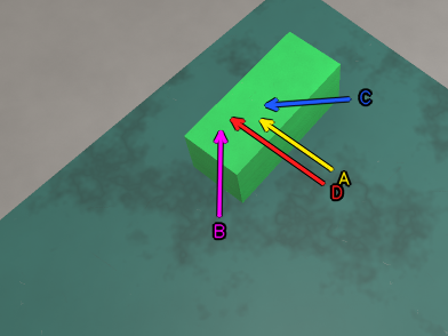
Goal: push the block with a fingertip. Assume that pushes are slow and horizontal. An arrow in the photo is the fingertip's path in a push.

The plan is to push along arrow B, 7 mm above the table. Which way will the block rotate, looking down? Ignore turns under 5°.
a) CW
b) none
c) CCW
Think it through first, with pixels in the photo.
The push goes from (219, 215) to (220, 132).
In the photo, it goes mostly up.
The center of mass is at (266, 115). Projected to the push's height, it's at (267, 126).
The push's line passes left of the center of mass.
Pushing up, left of the center of mass, turns it clockwise.
Answer: a
